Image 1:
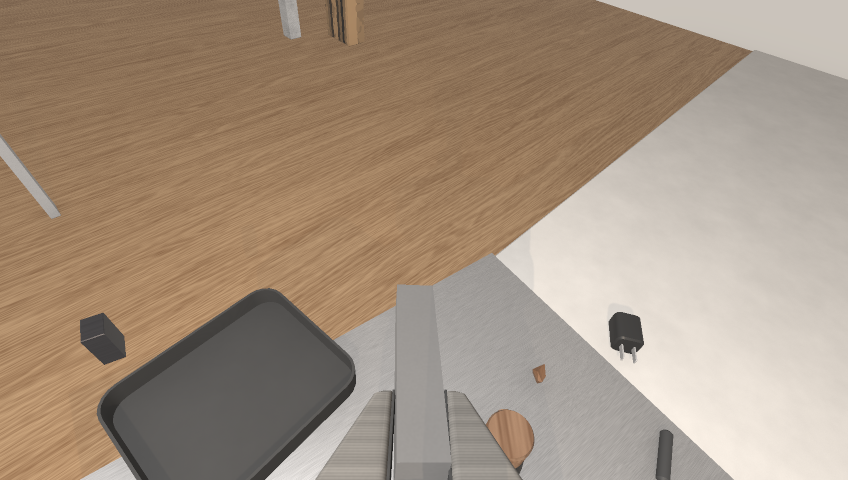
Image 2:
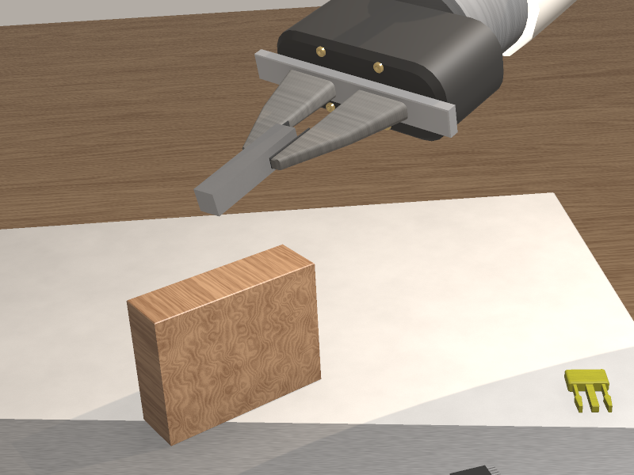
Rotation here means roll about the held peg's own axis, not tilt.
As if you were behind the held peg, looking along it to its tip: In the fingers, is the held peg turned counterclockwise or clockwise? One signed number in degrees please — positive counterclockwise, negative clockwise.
-4

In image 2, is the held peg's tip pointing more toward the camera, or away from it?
Toward

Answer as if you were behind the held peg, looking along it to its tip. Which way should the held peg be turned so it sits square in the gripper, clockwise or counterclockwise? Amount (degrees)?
4 deg counterclockwise
